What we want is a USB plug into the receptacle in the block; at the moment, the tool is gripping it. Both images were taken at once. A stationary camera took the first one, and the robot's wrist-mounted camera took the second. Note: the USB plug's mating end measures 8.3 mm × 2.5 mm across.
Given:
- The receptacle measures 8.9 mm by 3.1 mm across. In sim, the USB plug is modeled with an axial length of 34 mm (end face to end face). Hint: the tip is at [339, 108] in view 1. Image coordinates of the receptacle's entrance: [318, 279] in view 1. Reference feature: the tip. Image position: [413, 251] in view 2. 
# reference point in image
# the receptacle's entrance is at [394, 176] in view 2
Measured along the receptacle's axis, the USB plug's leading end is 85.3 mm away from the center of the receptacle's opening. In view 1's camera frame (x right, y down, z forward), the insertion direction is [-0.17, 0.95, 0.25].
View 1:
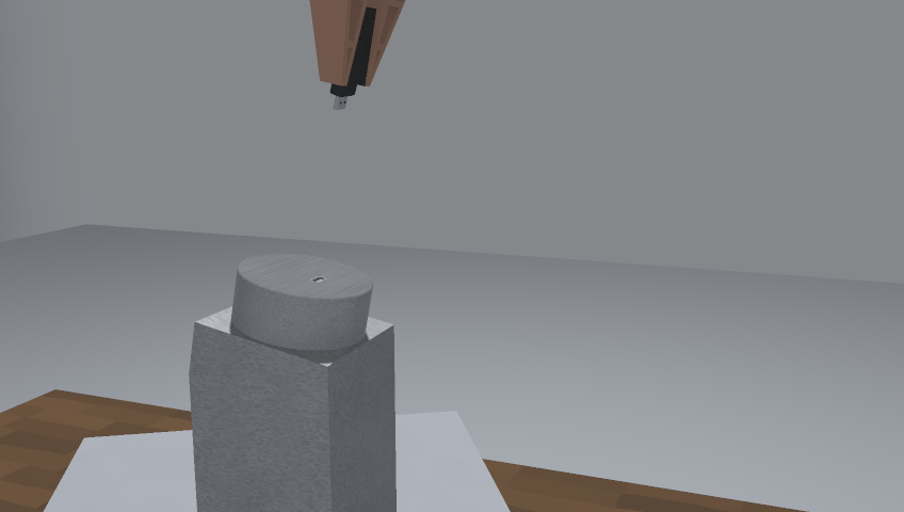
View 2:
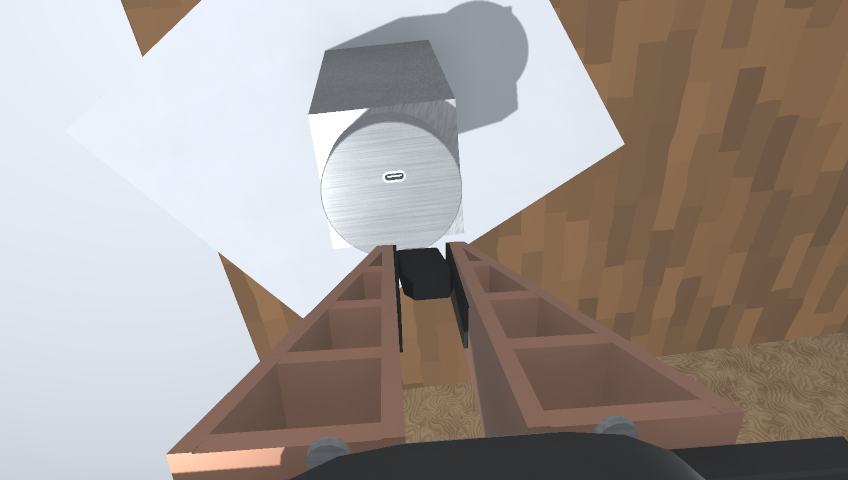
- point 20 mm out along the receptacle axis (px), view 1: [324, 240]
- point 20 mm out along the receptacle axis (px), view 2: [395, 189]
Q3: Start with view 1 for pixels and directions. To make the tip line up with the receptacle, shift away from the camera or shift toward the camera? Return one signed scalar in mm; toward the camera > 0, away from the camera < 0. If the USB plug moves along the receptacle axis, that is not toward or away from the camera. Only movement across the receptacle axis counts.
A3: -3
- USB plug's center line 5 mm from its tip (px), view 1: [341, 98]
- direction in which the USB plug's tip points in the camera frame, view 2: [-0.15, -0.27, 0.95]
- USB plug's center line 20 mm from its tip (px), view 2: [423, 272]
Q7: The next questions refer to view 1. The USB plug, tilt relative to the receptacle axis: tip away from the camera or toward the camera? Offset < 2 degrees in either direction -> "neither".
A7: away
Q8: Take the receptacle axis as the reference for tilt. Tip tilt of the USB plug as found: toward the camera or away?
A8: As found, the tip is tilted 8° away from the camera.
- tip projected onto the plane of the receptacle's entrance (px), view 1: [314, 281]
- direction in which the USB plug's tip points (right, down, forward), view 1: [-0.26, 0.90, 0.36]
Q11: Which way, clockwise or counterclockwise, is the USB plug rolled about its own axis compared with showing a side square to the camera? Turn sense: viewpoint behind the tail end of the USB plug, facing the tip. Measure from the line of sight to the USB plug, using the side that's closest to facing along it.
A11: clockwise
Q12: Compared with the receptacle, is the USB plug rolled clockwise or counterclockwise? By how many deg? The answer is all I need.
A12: 4 degrees clockwise
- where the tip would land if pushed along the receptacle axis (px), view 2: [402, 176]
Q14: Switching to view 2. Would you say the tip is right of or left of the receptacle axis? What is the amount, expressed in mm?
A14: 4 mm right
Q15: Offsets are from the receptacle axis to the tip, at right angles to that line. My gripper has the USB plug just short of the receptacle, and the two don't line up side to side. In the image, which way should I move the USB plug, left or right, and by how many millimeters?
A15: Left, 4 mm
